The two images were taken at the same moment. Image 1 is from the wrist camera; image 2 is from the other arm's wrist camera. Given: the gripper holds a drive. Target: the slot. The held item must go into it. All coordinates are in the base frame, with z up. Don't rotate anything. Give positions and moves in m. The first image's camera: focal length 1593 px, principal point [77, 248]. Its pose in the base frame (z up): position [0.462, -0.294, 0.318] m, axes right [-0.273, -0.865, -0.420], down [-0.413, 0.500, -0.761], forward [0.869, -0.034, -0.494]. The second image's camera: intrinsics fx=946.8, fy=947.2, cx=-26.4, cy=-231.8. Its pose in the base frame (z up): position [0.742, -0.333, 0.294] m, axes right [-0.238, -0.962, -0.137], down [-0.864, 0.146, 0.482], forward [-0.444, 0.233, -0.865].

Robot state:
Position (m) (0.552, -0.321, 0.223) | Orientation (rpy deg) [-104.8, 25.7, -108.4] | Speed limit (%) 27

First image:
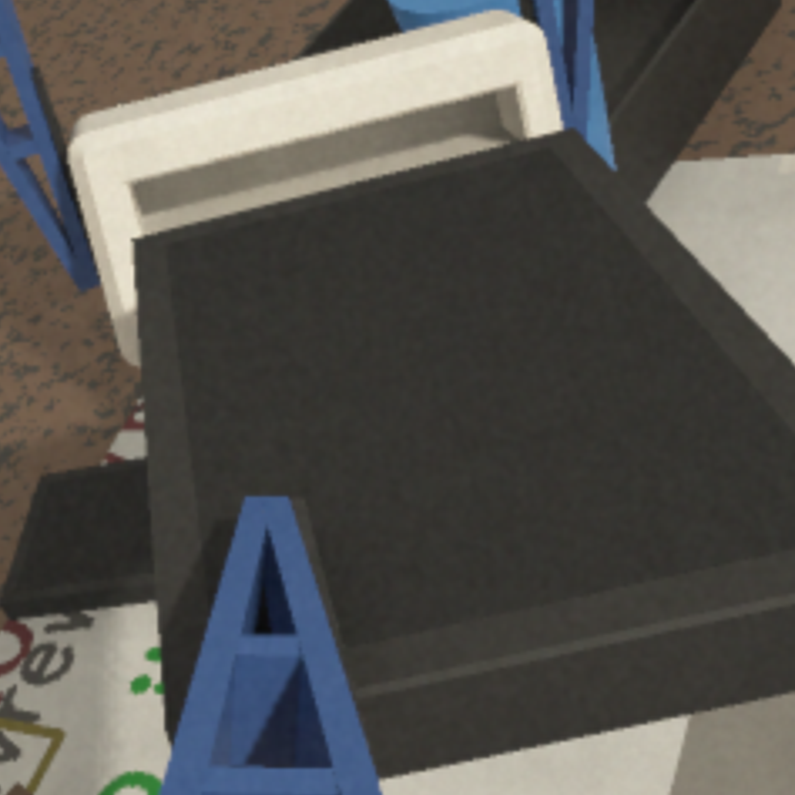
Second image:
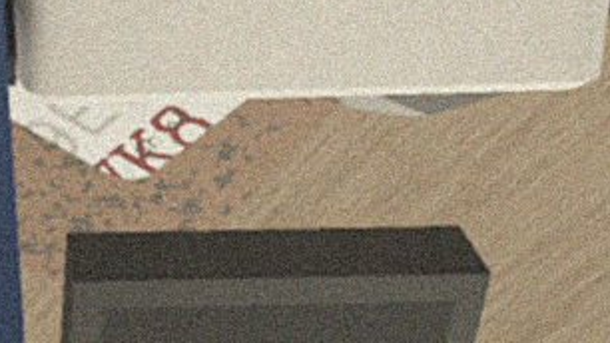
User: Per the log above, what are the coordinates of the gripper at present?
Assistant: (0.552, -0.321, 0.223)
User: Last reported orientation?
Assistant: [-104.8, 25.7, -108.4]
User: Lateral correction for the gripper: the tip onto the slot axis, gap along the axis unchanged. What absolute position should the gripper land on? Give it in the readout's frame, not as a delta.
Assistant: (0.552, -0.321, 0.223)
